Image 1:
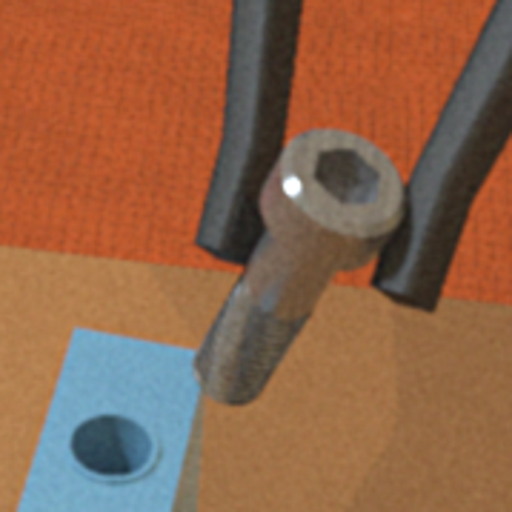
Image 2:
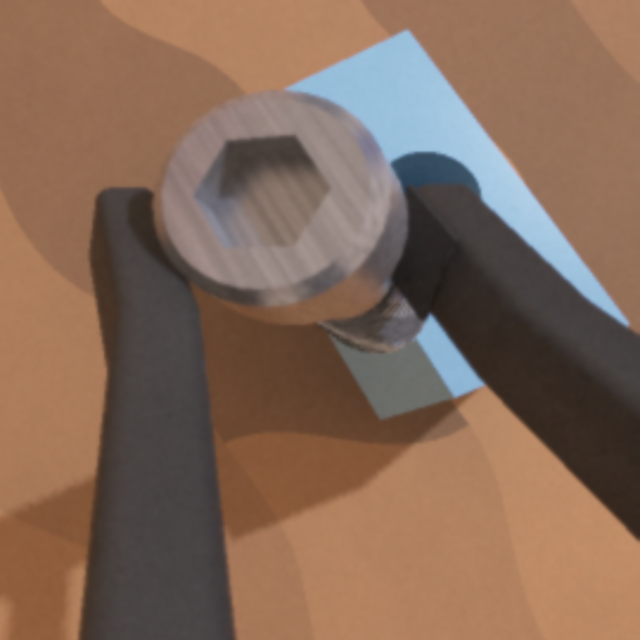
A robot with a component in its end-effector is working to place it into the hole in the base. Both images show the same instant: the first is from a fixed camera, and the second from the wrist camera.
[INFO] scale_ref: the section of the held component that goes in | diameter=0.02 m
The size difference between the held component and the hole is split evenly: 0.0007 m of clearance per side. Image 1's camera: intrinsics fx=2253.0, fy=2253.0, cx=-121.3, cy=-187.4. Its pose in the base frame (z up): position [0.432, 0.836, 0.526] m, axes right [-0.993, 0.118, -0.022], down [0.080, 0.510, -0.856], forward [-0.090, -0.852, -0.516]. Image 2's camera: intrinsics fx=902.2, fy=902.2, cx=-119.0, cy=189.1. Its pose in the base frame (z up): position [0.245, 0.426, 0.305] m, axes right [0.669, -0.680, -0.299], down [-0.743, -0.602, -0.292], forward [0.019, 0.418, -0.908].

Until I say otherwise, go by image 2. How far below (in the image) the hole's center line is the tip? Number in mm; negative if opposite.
27.4

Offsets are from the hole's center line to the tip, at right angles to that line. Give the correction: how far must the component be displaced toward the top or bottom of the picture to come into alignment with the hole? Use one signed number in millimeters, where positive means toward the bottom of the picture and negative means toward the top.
-27.4 mm

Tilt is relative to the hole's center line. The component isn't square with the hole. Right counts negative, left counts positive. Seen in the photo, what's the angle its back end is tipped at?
19°

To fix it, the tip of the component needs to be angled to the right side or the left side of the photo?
It needs to be angled to the left side.

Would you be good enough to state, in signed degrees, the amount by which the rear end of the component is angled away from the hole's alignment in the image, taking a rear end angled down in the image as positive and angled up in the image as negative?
-2°

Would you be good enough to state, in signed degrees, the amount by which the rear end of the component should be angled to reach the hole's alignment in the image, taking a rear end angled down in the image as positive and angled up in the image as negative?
+2°

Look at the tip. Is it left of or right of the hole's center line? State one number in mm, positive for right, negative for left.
-17.4
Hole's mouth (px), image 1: (111, 445)
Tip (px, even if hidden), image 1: (227, 374)
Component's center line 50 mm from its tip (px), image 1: (291, 268)
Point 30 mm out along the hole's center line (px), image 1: (115, 361)
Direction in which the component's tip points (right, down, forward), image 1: [-0.21, 0.70, 0.69]
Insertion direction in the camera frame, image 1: [0.02, 0.86, 0.52]
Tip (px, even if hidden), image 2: (375, 308)
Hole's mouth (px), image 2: (427, 195)
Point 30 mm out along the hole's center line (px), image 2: (465, 152)
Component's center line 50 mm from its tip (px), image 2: (322, 254)
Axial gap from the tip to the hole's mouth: 14.1 mm
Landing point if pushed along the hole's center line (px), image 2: (362, 318)
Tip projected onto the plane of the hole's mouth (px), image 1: (224, 413)
